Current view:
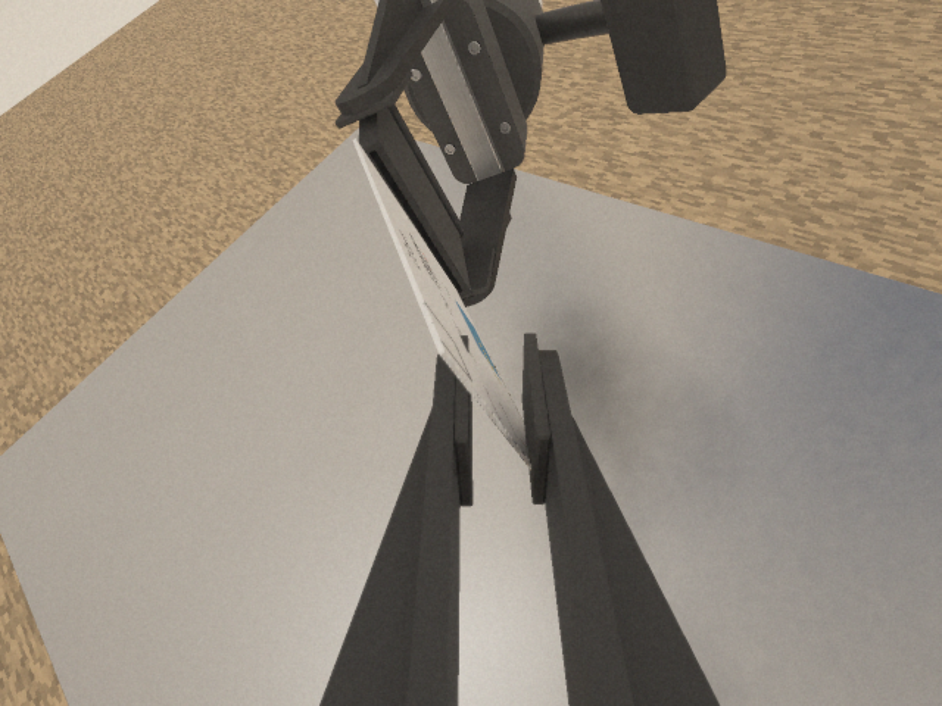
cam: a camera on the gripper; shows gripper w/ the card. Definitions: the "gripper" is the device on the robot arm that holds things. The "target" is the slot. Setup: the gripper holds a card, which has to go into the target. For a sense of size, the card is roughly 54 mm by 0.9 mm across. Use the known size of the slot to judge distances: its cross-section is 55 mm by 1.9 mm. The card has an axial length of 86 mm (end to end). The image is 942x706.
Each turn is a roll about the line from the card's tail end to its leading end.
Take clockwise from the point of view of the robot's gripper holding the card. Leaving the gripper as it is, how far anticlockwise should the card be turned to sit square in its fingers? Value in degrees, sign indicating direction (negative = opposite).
-25
